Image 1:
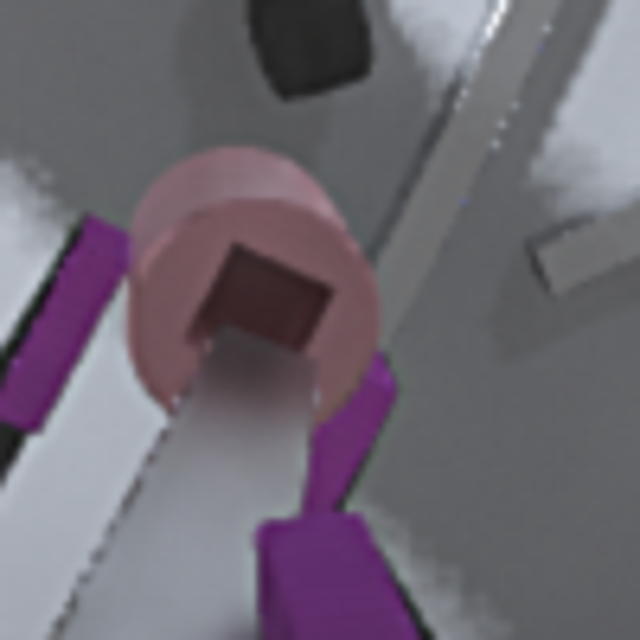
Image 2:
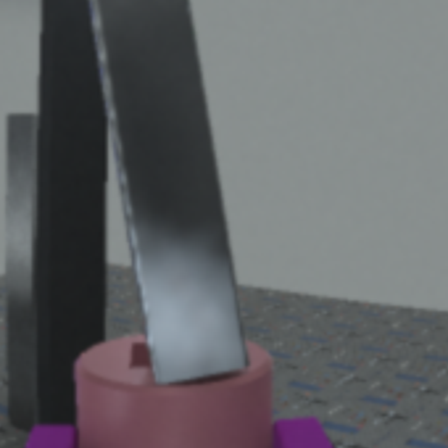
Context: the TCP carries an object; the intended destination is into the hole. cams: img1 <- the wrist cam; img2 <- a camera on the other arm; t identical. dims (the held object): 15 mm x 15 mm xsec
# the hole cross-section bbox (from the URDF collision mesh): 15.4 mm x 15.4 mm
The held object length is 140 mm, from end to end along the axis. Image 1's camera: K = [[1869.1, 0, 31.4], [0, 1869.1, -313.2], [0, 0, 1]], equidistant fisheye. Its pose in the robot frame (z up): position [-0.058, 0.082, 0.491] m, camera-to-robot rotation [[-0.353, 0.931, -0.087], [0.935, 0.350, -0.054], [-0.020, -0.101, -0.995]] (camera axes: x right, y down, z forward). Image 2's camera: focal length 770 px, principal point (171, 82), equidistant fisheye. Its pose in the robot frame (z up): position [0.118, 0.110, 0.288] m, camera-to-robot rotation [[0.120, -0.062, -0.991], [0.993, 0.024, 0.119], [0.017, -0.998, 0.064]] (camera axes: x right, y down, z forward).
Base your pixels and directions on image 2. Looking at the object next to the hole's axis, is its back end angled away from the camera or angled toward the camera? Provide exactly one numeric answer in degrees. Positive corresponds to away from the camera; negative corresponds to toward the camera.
0
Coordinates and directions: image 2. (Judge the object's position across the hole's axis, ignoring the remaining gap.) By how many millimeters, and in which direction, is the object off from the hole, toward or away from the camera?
9.7 mm toward the camera
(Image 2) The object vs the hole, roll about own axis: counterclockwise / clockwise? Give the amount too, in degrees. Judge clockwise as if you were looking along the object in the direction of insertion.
Counterclockwise, 5°
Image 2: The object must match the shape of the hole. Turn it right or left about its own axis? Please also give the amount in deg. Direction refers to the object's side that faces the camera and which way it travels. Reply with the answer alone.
Left, 5°
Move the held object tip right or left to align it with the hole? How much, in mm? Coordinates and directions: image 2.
Left, 3.9 mm
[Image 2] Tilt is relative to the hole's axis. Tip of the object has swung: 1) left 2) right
2
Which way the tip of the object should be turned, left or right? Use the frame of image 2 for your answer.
It should be turned to the left.
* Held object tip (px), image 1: (249, 393)
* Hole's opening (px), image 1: (259, 315)
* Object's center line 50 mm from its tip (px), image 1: (219, 480)
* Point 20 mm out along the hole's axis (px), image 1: (269, 351)
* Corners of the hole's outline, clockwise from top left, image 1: (233, 240), (337, 288), (284, 389), (180, 341)
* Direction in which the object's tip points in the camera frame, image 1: [0.18, 0.18, 0.97]
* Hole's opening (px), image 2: (174, 354)
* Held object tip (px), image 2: (197, 362)
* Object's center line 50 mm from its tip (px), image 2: (146, 59)
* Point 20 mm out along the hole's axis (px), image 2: (171, 242)
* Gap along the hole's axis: 1.3 mm
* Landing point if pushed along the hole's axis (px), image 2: (197, 370)
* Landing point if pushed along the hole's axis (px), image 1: (249, 390)
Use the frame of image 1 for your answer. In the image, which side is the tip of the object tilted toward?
Right
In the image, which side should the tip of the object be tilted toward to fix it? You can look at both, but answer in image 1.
Left
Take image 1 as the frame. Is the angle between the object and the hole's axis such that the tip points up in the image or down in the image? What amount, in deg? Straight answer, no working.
Down, 4°
